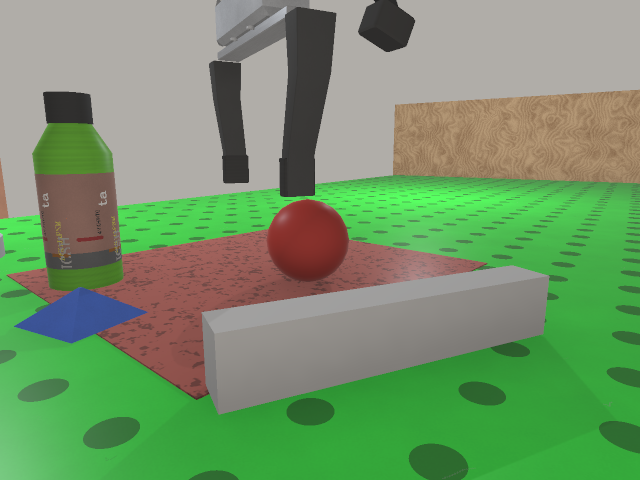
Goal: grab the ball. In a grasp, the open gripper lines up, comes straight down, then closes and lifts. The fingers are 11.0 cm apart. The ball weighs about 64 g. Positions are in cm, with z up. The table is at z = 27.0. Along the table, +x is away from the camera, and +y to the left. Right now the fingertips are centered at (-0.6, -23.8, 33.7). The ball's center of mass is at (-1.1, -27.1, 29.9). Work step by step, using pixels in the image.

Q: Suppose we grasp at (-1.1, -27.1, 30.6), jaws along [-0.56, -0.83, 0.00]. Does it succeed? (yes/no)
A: Open fingertips: (250, 224) and (377, 239)
Their height above the table: 3.6 cm
Way in: clear.
The fingers overlap it by 2.3 cm from their tips.
Width at the pads: 5.6 cm
Once gripped, the pads press on it about 10° from head-on.
Weight: about 64 g
Center of mass: (307, 240), 0.1 cm horizontally from the middle of where it's gripped
The pads can hold that.
Answer: yes
